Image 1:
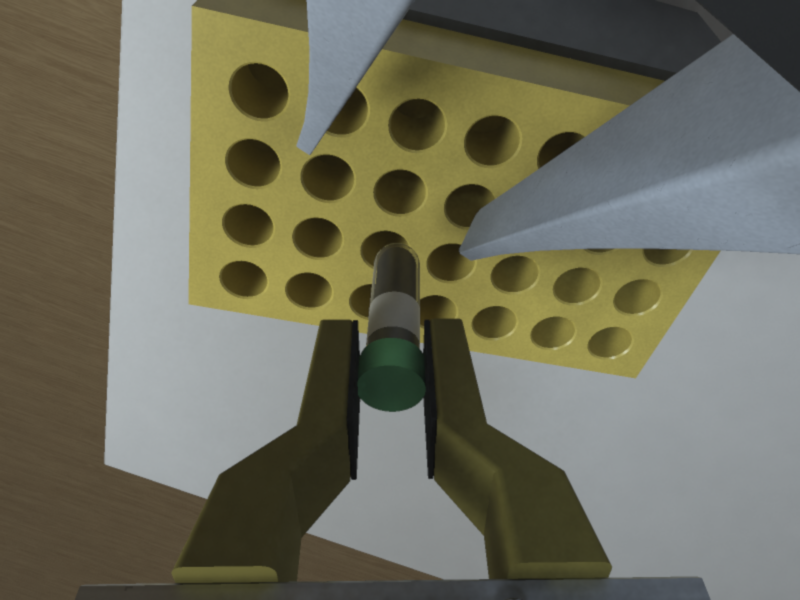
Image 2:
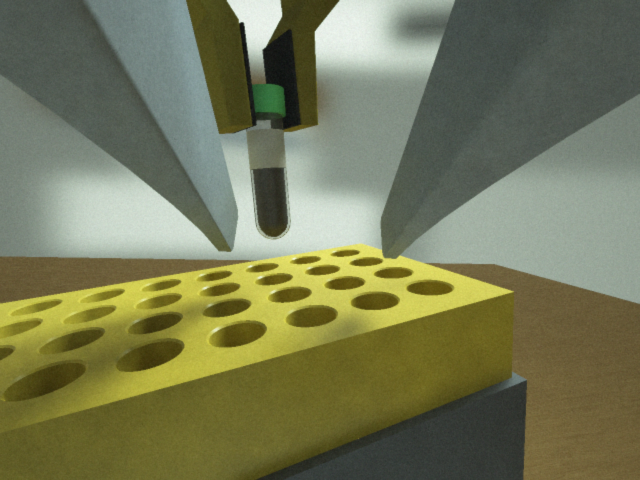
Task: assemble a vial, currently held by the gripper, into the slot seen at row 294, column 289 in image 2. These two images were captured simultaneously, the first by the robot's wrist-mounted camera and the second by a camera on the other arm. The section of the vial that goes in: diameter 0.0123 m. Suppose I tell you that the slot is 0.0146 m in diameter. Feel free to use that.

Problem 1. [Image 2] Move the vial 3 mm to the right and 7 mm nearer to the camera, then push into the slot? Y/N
Yes. It's already straight, so go ahead.
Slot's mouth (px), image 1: (400, 193)
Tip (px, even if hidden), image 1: (397, 252)
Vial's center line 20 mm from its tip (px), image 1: (395, 299)
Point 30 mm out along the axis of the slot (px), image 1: (400, 254)
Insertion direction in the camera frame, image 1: [0.01, -0.64, 0.77]
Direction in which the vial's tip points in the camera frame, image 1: [0.03, -0.65, 0.76]
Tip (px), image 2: (274, 238)
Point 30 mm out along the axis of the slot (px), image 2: (280, 206)
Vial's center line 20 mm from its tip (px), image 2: (269, 181)
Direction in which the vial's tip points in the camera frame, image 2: [0.07, 0.98, 0.17]
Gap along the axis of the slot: 18 mm
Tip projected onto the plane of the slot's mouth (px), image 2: (280, 288)
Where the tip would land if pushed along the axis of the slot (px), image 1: (398, 216)
